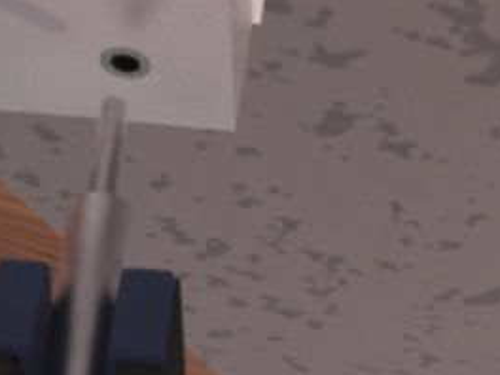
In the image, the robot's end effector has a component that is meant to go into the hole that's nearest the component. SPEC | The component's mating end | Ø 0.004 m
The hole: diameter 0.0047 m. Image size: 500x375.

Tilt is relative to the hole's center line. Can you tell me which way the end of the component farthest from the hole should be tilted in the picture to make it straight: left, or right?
Left
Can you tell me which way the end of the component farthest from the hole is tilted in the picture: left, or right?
Right
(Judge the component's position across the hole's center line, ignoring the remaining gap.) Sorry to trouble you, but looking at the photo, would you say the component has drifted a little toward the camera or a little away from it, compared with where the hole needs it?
toward
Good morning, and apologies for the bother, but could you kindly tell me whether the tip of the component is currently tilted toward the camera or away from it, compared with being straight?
Away
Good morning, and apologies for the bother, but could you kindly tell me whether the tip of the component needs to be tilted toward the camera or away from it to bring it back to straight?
Toward
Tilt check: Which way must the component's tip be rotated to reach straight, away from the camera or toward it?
The tip must be rotated 2° toward the camera.
